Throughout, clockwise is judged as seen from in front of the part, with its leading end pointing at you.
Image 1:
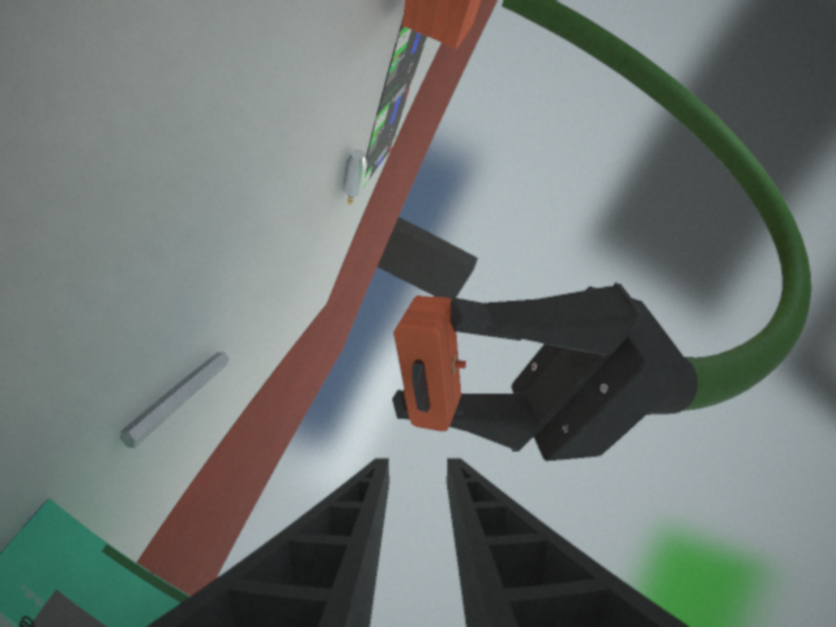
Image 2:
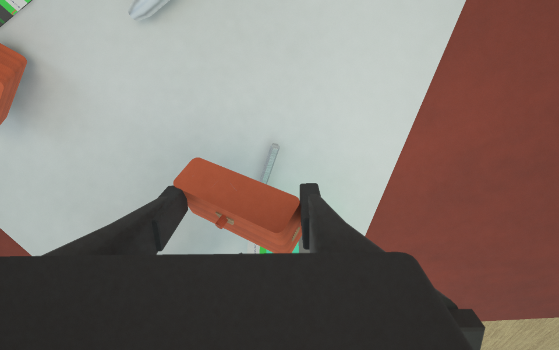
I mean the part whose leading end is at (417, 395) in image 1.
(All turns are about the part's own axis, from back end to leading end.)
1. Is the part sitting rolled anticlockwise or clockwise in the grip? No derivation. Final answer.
anticlockwise

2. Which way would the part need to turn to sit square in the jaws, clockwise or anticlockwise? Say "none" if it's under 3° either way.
clockwise
